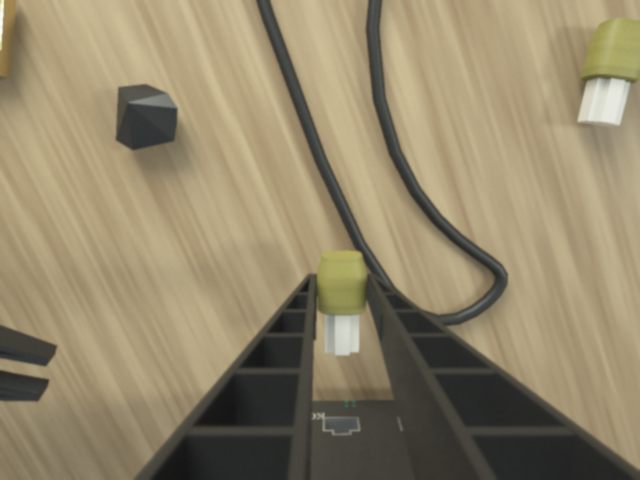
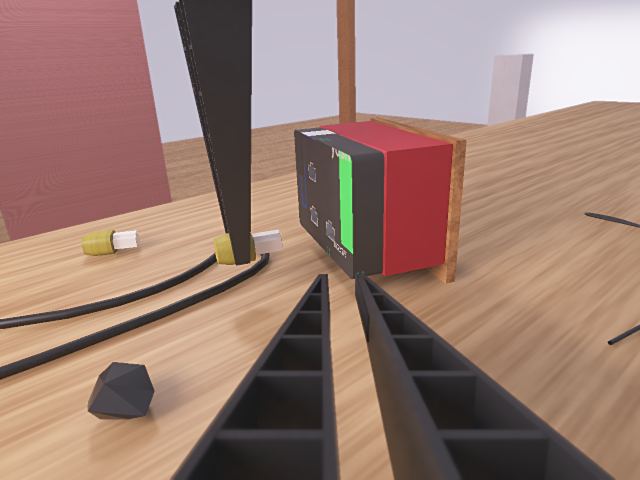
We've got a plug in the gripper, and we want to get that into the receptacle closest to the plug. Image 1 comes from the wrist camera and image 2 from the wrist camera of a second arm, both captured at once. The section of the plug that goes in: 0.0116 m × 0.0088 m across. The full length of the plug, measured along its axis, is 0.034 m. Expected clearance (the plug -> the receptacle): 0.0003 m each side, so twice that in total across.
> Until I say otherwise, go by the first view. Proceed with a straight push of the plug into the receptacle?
Yes. It's lined up and straight, so guide it straight in.
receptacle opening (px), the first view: (341, 424)
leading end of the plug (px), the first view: (341, 348)
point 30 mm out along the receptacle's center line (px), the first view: (341, 347)
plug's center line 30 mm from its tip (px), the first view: (341, 266)
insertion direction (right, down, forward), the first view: [0.00, 0.98, 0.19]
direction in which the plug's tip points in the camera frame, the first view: [0.01, 0.98, 0.19]
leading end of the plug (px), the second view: (279, 240)
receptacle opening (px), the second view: (330, 232)
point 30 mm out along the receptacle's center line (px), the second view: (278, 240)
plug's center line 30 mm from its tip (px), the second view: (224, 250)
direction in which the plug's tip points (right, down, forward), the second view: [0.94, -0.16, 0.30]
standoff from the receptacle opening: 0.029 m
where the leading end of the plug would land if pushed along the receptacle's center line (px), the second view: (330, 232)
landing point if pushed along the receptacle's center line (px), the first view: (340, 424)

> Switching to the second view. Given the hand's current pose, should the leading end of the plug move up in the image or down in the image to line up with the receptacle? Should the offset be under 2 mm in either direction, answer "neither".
neither
